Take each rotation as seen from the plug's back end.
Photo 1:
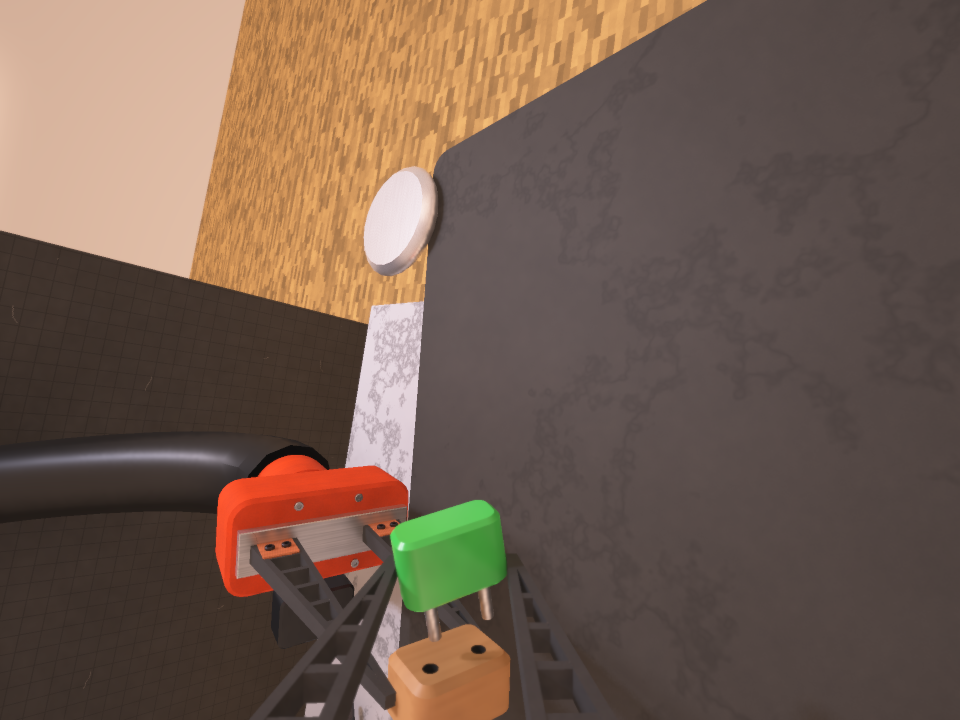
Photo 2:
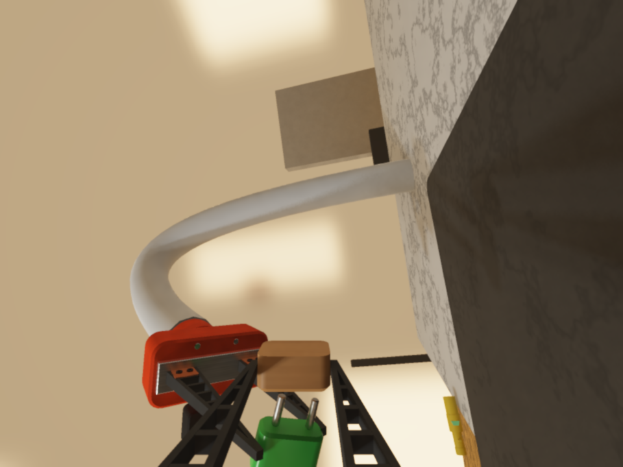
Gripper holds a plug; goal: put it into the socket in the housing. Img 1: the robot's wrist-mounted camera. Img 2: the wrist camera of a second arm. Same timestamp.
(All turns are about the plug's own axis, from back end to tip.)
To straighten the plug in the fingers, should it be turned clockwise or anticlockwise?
Clockwise
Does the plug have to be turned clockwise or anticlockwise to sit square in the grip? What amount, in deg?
21° clockwise
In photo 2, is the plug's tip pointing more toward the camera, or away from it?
Toward
